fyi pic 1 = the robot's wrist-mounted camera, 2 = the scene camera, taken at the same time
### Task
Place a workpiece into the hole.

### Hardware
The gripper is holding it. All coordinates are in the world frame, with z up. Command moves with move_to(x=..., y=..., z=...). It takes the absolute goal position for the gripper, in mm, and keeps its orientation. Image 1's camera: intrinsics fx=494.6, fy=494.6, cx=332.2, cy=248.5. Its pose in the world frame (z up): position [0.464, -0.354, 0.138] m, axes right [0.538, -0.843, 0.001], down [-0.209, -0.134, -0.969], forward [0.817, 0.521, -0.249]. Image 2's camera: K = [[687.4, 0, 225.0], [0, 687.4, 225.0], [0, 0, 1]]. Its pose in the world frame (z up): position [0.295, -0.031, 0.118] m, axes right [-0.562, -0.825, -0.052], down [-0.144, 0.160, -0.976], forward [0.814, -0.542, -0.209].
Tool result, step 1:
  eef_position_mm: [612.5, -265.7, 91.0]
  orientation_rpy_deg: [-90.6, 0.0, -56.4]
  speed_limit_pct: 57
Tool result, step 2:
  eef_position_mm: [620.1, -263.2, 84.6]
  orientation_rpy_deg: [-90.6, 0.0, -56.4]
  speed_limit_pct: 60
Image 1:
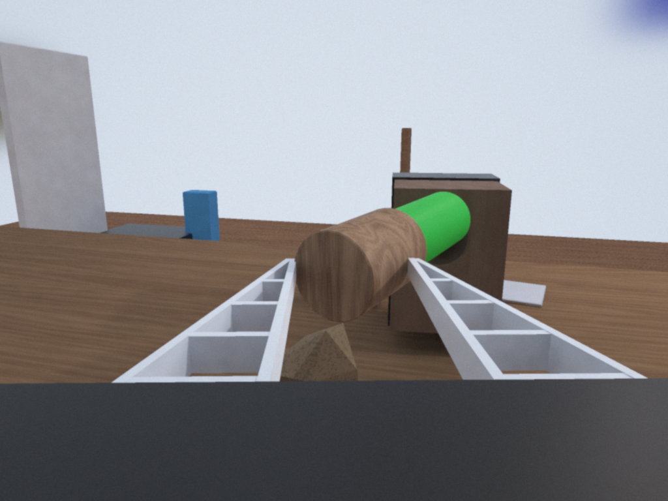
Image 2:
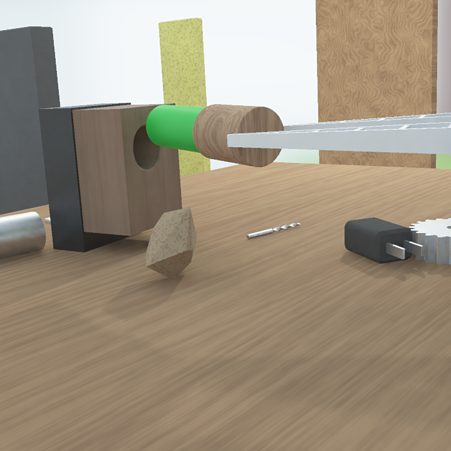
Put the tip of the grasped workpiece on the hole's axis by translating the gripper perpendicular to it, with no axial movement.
move_to(x=620.1, y=-263.2, z=69.6)
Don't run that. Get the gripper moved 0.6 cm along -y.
move_to(x=620.1, y=-269.2, z=84.6)
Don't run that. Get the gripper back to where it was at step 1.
move_to(x=612.5, y=-265.7, z=91.0)
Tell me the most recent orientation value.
[-90.6, 0.0, -56.4]
